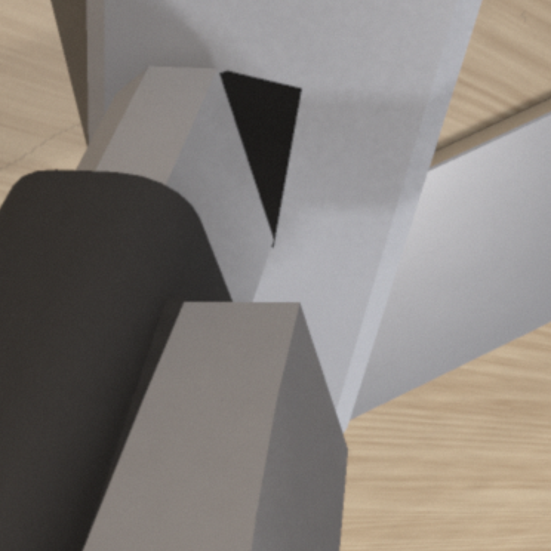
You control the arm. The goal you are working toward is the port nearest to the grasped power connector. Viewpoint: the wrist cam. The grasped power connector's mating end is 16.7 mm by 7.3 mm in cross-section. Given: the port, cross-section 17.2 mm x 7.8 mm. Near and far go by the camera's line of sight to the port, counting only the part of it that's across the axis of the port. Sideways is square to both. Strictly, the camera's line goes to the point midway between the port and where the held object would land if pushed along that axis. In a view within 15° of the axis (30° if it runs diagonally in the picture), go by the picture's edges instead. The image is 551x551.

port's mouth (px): (229, 161)
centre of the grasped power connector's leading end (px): (196, 156)
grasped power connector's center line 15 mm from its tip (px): (117, 339)
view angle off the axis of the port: 50°
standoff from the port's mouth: 0 mm
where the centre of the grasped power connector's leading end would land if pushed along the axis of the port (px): (197, 153)
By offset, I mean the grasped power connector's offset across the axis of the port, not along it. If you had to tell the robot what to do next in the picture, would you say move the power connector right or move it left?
I'd say move it right.
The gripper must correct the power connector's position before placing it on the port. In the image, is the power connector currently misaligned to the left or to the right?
To the left
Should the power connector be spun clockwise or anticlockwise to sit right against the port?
clockwise
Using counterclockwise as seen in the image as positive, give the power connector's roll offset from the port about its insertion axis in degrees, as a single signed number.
18
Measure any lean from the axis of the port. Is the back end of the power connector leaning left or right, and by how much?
Left, 2°
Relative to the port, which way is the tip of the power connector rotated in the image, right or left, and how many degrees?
Right, 2 degrees
